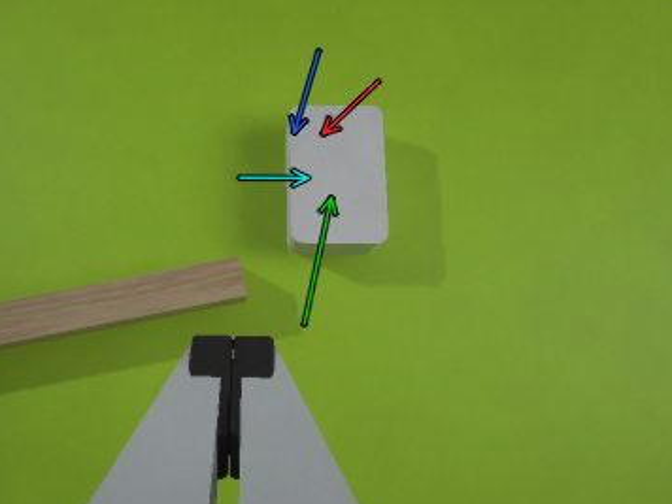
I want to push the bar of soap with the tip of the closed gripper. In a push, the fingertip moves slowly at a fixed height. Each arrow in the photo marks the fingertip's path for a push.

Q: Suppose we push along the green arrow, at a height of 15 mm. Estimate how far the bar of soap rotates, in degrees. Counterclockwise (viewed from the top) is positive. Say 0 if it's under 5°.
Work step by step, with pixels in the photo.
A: The push goes from [304, 324] to [331, 198].
In the photo, it goes mostly up.
The center of mass is at [333, 181].
The push's line passes through the center of mass.
Pushing up, through the center of mass, slides it with almost no turn.
Answer: 0
